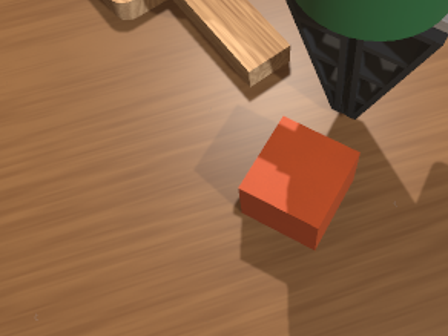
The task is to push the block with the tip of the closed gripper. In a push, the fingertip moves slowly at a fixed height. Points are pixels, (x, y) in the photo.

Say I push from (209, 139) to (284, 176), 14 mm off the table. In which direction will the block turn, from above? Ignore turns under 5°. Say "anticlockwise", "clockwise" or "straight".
straight
